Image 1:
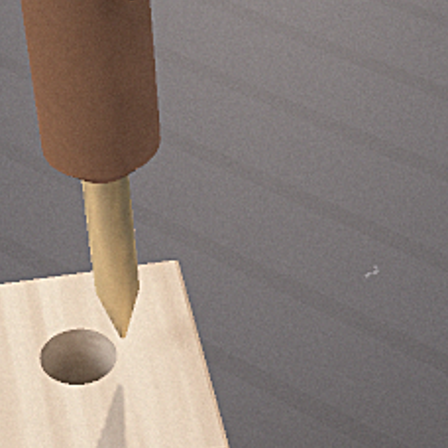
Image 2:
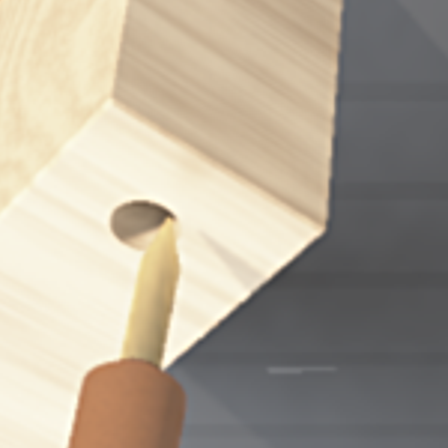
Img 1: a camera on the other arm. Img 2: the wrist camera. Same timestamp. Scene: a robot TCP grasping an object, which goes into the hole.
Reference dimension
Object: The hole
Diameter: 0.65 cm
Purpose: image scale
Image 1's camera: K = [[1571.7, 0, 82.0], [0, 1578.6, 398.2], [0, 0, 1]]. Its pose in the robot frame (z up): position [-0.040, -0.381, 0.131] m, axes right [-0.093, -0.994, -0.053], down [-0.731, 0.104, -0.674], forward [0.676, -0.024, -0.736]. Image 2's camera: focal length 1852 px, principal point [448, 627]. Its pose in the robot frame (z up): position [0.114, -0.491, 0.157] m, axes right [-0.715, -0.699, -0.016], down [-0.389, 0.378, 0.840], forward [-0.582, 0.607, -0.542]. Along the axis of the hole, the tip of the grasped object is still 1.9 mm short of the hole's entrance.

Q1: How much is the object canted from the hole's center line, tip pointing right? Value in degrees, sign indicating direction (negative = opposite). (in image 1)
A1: 3
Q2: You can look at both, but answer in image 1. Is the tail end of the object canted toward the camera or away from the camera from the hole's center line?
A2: Away
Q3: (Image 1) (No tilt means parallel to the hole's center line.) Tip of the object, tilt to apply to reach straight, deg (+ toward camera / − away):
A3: -2°
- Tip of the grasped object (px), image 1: [122, 336]
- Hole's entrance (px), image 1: [78, 356]
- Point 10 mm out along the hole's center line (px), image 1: [71, 267]
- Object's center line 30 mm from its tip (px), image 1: [87, 21]
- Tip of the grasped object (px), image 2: [169, 220]
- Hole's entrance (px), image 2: [145, 226]
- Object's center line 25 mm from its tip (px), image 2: [124, 445]
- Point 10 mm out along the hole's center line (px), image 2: [133, 309]
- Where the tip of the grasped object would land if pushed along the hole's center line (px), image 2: [171, 205]
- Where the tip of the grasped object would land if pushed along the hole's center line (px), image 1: [123, 352]
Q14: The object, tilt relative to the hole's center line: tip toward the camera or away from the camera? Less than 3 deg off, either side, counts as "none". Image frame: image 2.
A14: none
